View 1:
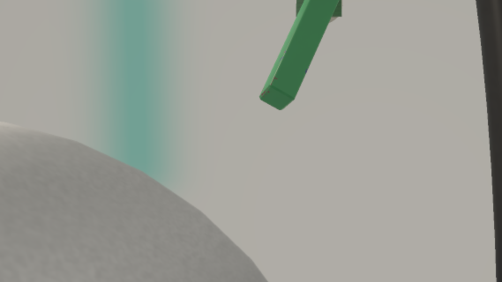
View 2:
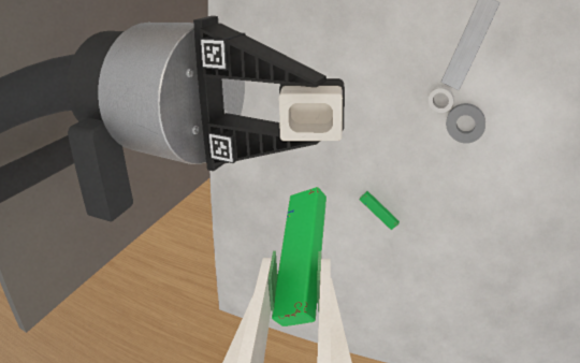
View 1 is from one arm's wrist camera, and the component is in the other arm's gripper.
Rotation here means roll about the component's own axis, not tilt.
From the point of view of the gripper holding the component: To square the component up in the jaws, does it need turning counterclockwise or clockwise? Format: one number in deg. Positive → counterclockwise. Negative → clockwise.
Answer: -30
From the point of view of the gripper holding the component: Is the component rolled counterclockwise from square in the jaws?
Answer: Yes
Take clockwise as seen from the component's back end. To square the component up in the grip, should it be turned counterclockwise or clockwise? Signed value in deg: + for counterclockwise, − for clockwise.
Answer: -30
